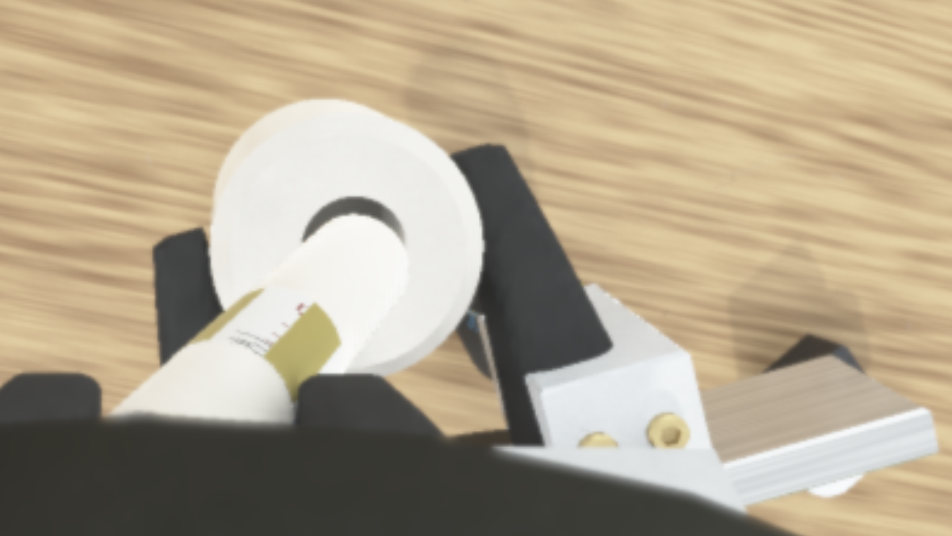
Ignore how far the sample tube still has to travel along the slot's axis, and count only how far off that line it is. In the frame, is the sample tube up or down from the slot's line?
It's up from the line in the frame.
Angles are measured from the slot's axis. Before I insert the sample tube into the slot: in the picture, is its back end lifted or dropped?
Dropped
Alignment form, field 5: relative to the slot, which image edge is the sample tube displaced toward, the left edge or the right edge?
Left edge
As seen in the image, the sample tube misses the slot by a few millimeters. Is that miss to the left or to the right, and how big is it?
To the left, 1.0 mm
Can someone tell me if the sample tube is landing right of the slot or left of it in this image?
It's landing left of it.
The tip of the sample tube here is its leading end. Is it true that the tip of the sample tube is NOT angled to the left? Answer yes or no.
yes
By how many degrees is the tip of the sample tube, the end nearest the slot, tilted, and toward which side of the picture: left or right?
20° to the right
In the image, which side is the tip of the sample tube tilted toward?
Right
